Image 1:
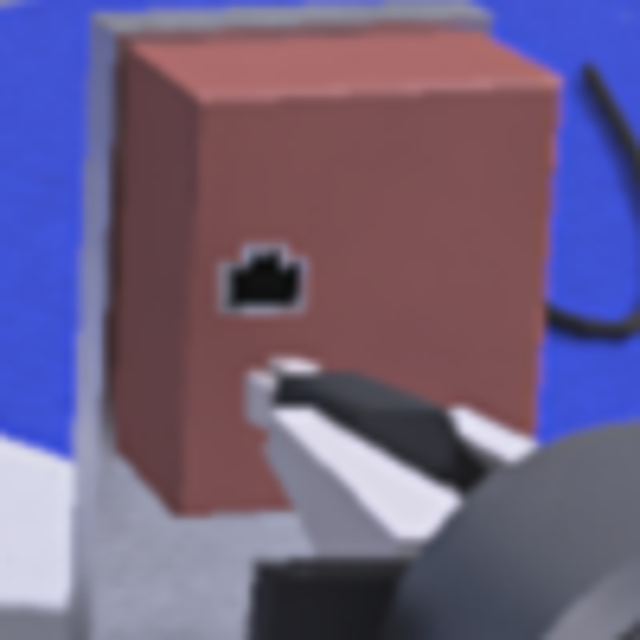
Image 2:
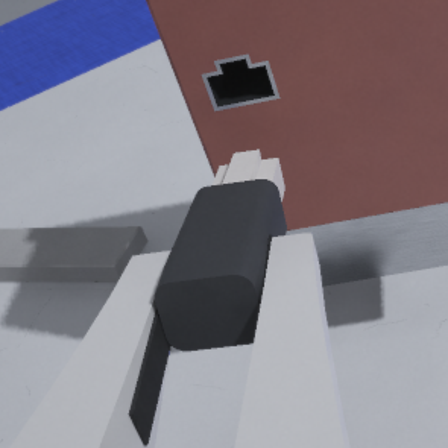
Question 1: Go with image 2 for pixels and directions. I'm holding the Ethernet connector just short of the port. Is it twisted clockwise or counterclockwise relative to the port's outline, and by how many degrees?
Clockwise, 3 degrees.

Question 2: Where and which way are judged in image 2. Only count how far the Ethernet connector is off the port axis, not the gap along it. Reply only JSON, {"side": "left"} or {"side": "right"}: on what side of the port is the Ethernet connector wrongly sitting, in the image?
{"side": "right"}

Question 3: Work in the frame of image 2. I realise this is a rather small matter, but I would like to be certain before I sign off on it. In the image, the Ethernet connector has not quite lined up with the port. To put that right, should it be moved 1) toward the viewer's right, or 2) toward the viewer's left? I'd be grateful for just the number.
2

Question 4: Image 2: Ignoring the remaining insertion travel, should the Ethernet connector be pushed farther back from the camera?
No.

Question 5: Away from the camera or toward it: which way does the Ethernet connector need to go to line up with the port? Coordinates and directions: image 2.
toward

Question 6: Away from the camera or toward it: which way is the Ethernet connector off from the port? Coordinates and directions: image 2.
away

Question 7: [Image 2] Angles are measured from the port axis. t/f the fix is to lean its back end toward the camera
false

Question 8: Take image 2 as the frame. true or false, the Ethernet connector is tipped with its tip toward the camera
false

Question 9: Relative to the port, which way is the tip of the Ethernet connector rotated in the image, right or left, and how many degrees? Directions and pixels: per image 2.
Right, 4 degrees
